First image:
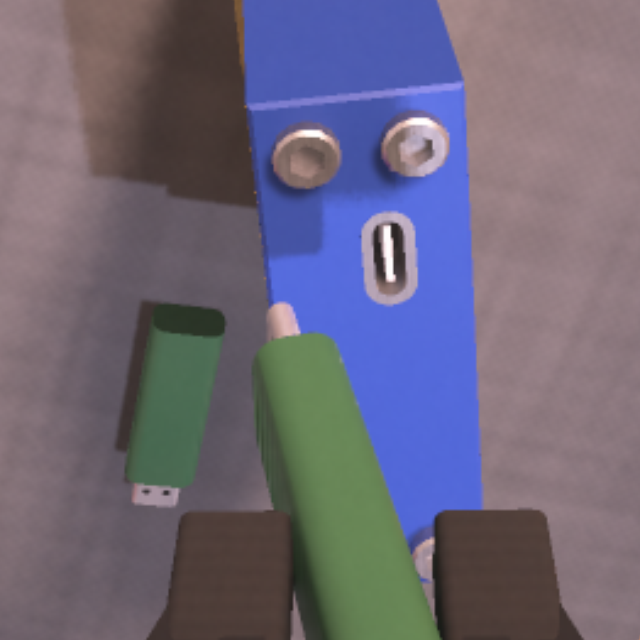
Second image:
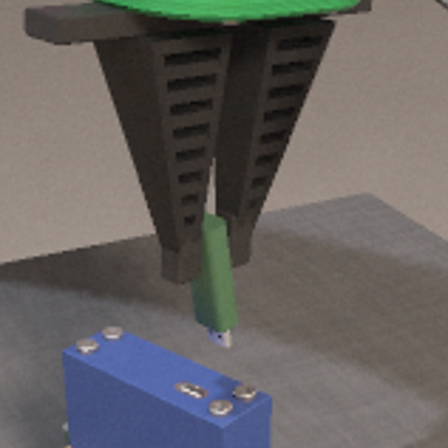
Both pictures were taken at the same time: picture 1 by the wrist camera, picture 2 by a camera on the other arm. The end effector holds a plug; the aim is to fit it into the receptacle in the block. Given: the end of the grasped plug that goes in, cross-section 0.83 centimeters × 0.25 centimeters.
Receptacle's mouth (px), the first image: [389, 258]
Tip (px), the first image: [280, 338]
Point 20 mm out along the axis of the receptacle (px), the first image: [415, 396]
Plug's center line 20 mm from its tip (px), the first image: [328, 499]
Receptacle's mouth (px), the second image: [191, 390]
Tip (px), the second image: [219, 342]
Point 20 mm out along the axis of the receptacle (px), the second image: [190, 328]
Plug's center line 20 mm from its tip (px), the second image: [211, 283]
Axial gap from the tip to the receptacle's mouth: 11.1 mm
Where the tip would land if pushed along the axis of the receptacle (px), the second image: [220, 375]
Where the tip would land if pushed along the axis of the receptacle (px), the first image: [276, 265]

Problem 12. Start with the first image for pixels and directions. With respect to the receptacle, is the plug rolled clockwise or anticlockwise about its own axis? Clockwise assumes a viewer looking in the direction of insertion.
Clockwise

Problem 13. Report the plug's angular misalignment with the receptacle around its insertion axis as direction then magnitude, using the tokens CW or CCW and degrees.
CW 3

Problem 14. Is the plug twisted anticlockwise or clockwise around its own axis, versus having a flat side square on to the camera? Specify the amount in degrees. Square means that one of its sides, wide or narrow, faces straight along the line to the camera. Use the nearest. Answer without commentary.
12° clockwise

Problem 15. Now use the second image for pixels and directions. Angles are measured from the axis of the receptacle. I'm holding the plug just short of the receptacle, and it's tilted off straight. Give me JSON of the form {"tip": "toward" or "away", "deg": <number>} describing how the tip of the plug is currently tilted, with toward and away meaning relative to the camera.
{"tip": "away", "deg": 6}

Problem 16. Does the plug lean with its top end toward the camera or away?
toward
